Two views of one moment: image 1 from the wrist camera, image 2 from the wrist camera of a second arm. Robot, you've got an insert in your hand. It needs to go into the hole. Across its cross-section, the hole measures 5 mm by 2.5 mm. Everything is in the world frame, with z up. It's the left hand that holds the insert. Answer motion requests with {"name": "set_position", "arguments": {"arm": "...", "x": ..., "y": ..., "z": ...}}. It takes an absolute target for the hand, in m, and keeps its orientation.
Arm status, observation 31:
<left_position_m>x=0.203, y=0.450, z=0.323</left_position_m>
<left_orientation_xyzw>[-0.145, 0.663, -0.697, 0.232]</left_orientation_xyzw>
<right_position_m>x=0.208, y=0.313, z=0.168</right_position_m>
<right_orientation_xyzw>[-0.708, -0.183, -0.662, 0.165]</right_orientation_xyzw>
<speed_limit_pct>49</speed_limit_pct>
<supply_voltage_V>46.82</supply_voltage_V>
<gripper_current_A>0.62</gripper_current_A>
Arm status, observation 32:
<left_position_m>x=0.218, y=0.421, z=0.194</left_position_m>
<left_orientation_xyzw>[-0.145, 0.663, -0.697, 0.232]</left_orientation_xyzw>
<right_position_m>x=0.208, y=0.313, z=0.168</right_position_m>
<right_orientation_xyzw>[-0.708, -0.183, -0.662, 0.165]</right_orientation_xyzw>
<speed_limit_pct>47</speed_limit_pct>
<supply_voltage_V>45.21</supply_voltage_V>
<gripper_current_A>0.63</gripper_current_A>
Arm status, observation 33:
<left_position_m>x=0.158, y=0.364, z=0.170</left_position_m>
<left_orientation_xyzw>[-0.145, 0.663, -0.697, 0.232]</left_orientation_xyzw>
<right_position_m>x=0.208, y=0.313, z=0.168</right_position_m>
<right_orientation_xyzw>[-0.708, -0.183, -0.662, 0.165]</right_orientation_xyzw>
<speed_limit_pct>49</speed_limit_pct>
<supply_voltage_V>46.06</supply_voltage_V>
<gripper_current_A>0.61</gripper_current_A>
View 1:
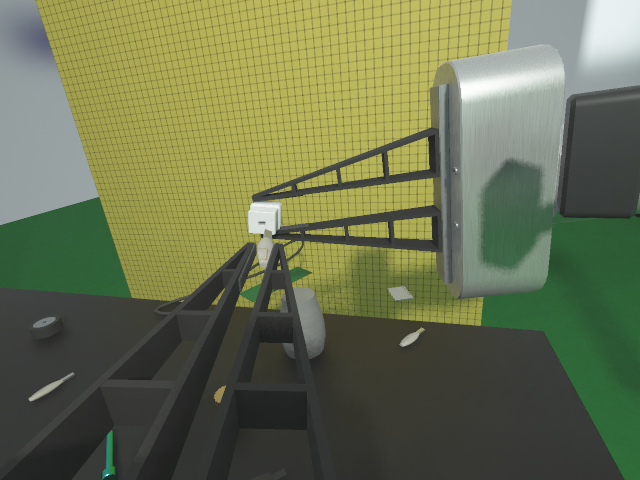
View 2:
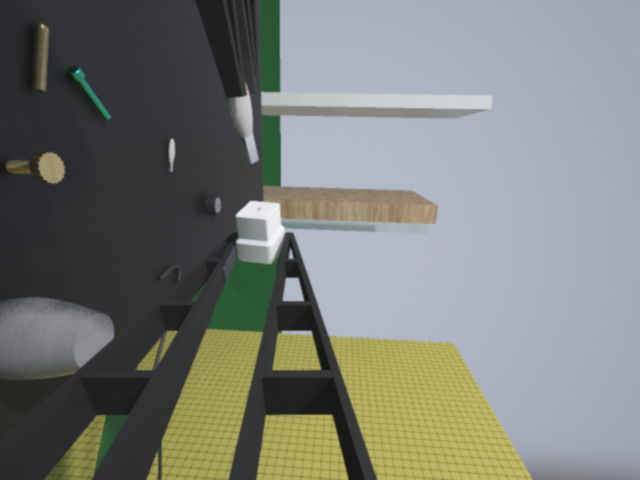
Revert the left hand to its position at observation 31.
{"name": "set_position", "arguments": {"arm": "left", "x": 0.203, "y": 0.450, "z": 0.323}}
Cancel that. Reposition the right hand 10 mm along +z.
{"name": "set_position", "arguments": {"arm": "right", "x": 0.208, "y": 0.313, "z": 0.178}}
